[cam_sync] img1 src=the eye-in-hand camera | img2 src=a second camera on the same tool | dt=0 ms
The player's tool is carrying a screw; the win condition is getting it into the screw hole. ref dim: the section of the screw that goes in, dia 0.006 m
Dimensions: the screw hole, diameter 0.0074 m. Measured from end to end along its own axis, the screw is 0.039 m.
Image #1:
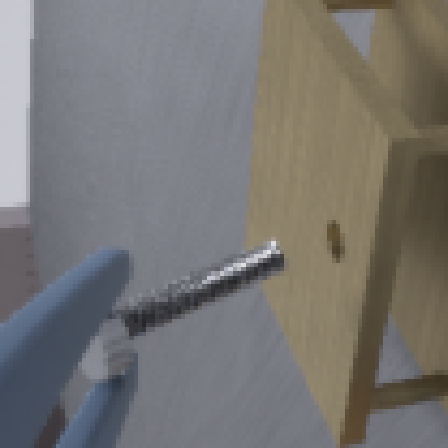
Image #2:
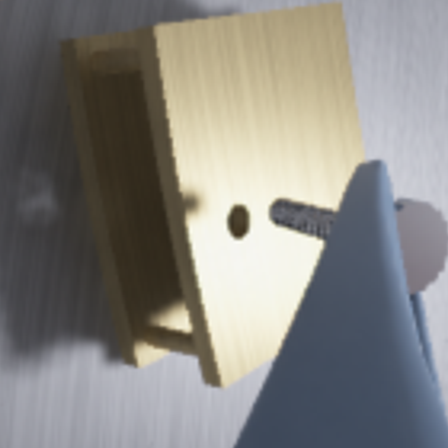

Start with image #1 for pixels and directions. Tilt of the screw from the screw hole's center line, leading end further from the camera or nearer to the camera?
Further

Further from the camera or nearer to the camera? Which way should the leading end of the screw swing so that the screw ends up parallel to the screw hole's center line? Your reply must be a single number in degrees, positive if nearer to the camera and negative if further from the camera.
16.9

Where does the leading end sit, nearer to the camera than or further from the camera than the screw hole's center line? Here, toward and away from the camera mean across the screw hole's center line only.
Further
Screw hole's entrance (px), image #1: (335, 241)
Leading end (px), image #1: (277, 256)
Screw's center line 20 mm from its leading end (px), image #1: (181, 297)
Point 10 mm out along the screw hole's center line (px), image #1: (280, 249)
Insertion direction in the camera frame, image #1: [0.91, -0.11, 0.41]
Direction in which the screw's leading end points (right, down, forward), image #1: [0.70, -0.27, 0.65]
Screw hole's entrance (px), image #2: (239, 221)
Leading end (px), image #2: (280, 211)
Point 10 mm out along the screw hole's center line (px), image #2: (279, 223)
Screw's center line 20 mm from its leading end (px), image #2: (342, 229)
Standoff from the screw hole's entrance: 10.2 mm
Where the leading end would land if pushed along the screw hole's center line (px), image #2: (239, 210)
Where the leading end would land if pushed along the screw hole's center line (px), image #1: (332, 247)

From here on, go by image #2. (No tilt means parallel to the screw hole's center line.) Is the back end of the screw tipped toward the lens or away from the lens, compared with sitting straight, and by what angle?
Toward the lens, 19.5°

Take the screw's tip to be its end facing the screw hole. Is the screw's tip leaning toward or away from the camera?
It's leaning away from the camera.

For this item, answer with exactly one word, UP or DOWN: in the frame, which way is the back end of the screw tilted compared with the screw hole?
DOWN

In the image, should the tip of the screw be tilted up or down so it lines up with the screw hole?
down
